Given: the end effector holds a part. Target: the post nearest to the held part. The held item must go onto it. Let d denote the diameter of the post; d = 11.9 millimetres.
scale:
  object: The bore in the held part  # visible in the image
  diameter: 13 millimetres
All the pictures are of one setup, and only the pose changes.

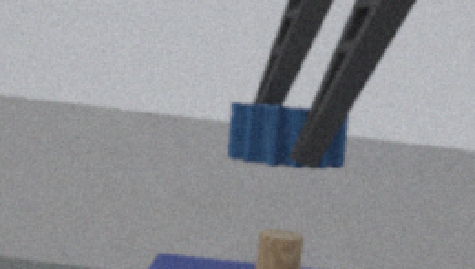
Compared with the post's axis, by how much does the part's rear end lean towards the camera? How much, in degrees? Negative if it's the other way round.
-0.2
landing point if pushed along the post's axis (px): (278, 231)
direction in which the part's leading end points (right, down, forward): [-0.08, 0.99, 0.10]

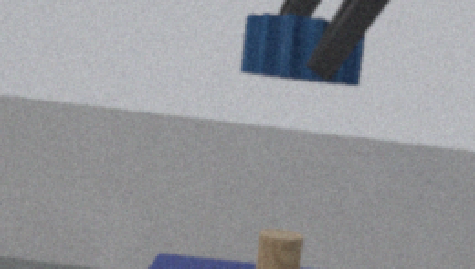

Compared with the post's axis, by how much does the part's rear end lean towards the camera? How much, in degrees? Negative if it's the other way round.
0.0
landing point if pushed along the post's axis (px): (281, 233)
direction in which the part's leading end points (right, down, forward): [-0.11, 0.99, 0.10]

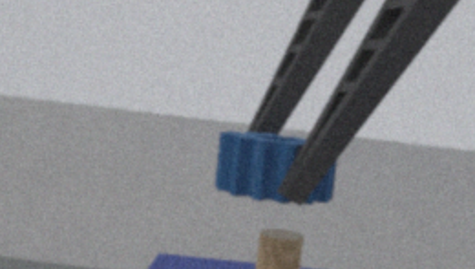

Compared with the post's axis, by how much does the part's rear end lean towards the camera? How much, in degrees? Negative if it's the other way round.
0.0
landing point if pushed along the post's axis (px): (268, 233)
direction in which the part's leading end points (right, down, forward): [-0.11, 0.99, 0.10]

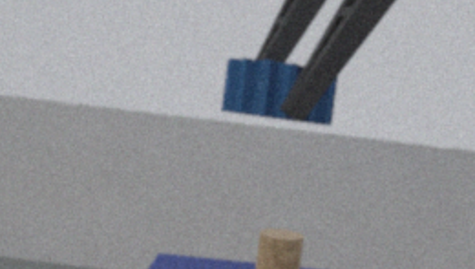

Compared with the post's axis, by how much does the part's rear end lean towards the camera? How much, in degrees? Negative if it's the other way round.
-2.7
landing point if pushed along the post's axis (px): (264, 223)
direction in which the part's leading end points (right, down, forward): [-0.13, 0.99, 0.05]

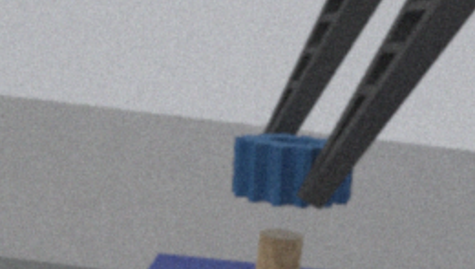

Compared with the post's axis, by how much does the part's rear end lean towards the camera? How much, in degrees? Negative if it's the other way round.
2.4
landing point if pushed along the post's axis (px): (286, 236)
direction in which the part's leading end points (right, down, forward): [-0.07, 0.99, 0.14]

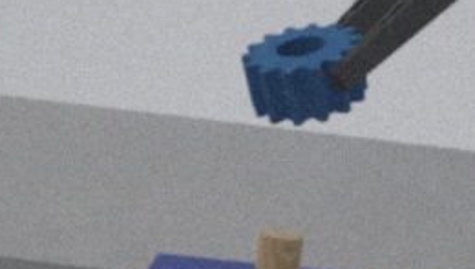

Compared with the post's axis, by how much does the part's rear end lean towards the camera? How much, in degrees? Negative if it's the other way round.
27.1
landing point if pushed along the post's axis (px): (293, 233)
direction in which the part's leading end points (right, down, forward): [0.17, 0.84, 0.52]

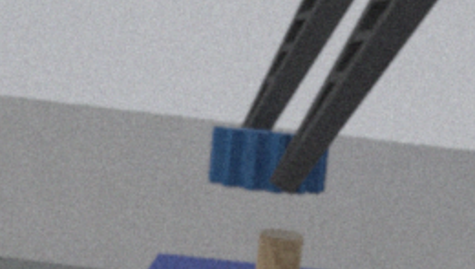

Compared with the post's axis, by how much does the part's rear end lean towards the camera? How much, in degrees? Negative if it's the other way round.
-2.2
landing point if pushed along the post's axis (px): (261, 231)
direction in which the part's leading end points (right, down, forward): [-0.10, 0.99, 0.06]
